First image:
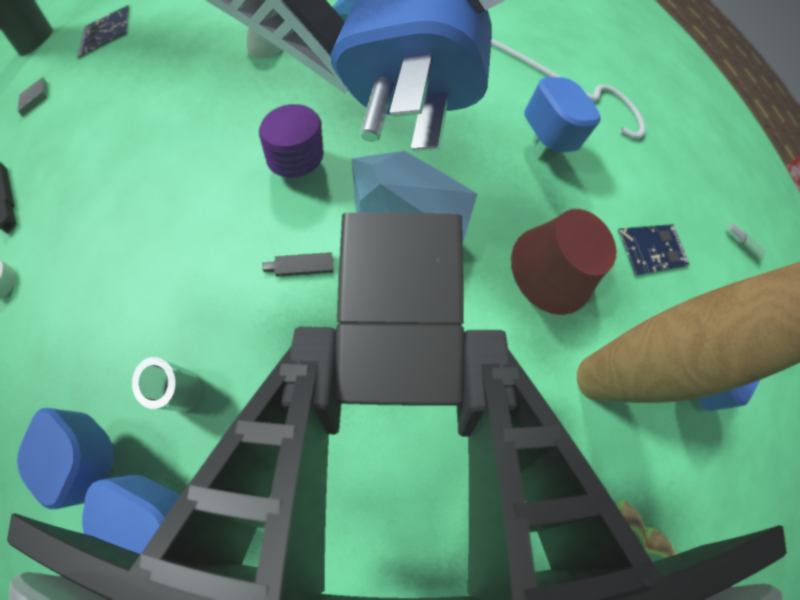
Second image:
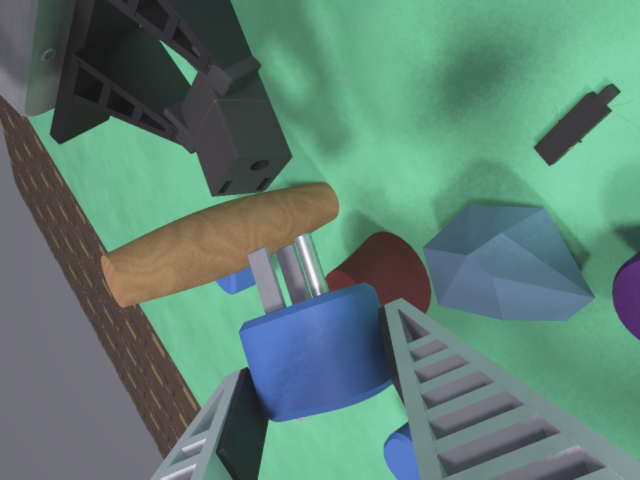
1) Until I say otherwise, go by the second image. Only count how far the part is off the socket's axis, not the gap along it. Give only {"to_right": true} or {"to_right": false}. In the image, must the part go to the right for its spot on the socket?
{"to_right": false}
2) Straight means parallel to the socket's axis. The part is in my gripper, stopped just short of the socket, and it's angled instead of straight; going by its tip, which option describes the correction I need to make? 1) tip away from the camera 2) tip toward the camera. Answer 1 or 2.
1
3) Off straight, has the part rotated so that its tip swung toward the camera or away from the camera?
Toward the camera
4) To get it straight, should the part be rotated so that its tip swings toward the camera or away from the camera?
Away from the camera
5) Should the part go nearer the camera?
No
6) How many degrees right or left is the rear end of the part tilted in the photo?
3° left.
